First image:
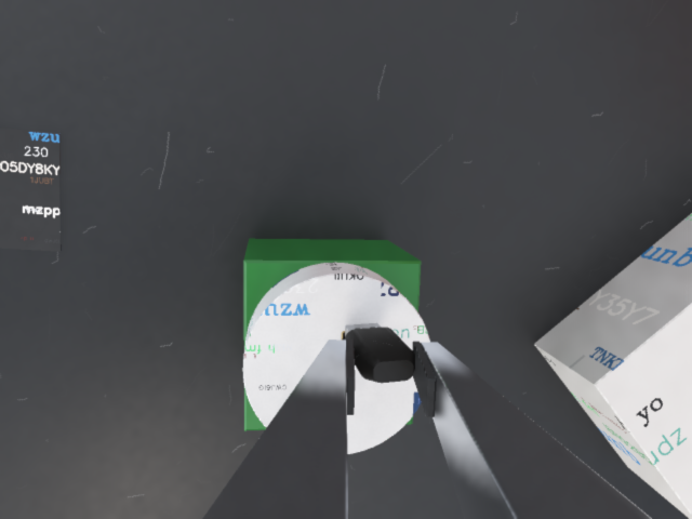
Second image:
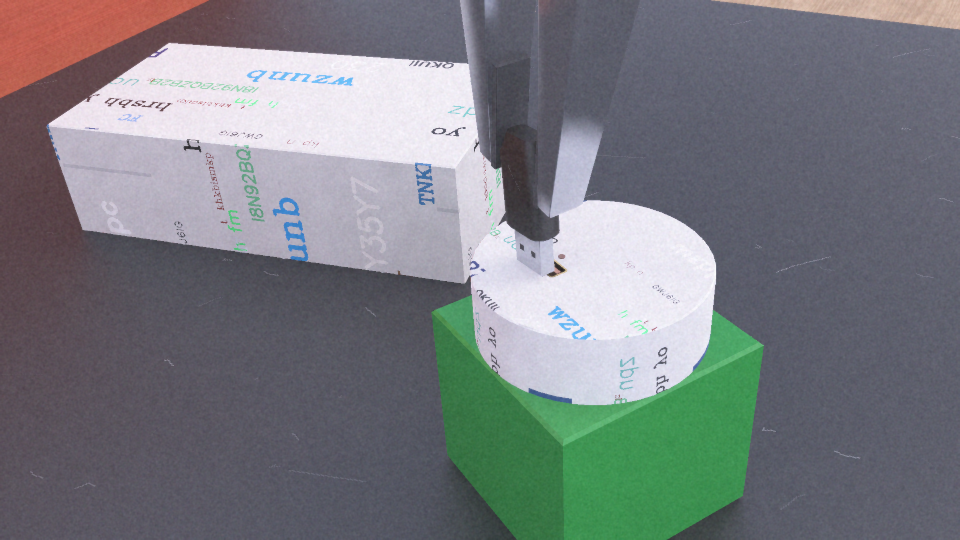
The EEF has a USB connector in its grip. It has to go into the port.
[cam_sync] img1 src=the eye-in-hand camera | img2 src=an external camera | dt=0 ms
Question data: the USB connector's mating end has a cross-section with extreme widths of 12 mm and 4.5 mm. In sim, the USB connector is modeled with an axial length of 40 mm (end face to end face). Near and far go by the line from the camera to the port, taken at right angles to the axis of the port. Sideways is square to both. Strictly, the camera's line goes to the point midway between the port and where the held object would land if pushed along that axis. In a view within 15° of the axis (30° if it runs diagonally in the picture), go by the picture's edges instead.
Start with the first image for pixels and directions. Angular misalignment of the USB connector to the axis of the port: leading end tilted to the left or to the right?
Left

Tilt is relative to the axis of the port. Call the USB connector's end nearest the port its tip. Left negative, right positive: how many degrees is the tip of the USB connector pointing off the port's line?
-3.1°

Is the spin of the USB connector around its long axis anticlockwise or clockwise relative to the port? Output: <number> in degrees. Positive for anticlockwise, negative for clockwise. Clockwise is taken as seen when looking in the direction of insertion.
2.4

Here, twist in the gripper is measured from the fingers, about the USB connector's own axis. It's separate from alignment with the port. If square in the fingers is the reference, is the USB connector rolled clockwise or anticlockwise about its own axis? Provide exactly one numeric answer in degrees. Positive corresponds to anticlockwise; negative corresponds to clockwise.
2.4

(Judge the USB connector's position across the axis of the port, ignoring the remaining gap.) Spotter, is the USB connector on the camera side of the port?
Yes

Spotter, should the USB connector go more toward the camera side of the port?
No

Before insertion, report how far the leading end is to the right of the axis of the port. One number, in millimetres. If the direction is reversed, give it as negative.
1.9

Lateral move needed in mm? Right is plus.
-1.9 mm
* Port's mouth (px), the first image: (360, 338)
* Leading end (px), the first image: (361, 330)
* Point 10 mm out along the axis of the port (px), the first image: (364, 348)
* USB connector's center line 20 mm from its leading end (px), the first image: (375, 348)
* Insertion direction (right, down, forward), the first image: [-0.14, -0.17, 0.98]
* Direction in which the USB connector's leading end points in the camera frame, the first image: [-0.20, -0.17, 0.97]
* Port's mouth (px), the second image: (546, 263)
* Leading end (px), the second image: (535, 265)
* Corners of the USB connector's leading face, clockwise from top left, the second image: (516, 260), (529, 254), (555, 271), (541, 277)
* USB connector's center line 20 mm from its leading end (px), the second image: (530, 202)
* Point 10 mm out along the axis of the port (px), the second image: (545, 233)
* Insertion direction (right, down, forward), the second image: [0.07, 0.82, 0.57]
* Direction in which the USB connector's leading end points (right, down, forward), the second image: [0.10, 0.85, 0.52]
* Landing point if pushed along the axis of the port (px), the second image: (535, 267)
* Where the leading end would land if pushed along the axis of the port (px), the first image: (361, 329)
